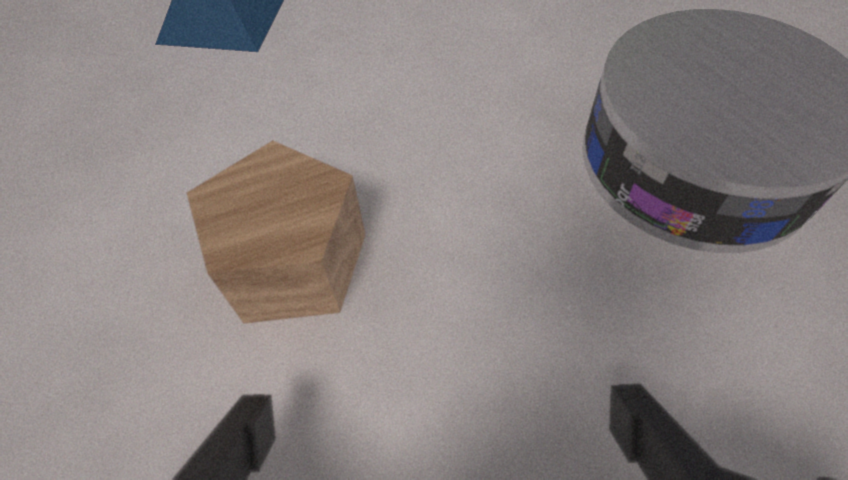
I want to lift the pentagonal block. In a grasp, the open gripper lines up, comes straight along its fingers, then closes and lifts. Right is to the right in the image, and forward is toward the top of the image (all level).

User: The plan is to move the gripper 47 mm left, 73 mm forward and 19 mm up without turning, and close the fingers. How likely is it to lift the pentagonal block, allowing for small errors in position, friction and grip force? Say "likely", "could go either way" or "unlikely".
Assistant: unlikely
